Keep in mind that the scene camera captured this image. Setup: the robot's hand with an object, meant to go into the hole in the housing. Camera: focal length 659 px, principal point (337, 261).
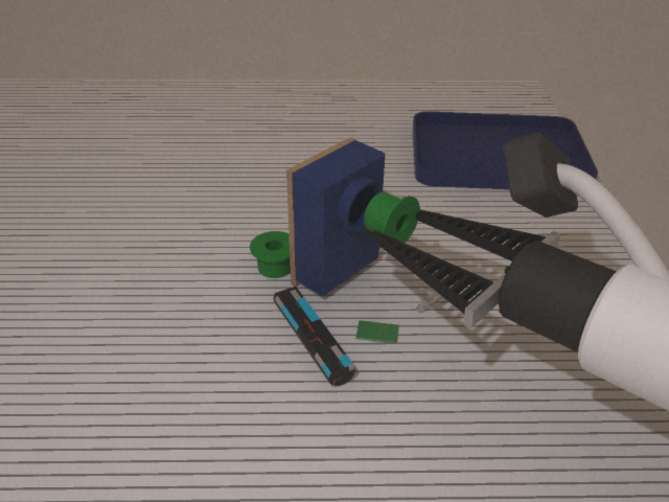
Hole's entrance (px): (364, 207)
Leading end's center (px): (377, 211)
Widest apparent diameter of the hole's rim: 43 px
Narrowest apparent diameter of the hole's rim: 22 px
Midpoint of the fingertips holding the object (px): (390, 222)
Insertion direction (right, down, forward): [-0.74, -0.43, 0.53]
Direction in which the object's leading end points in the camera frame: [-0.72, -0.42, 0.55]
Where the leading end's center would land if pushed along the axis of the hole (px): (365, 204)
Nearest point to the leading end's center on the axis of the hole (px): (377, 213)
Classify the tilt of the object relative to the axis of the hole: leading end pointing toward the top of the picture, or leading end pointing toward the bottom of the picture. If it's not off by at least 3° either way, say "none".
none
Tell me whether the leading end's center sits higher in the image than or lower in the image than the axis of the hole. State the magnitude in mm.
1.9 mm higher
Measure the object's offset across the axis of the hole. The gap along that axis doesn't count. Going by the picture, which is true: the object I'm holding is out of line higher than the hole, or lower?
higher
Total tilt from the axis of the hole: 2°
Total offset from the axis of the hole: 2.5 mm
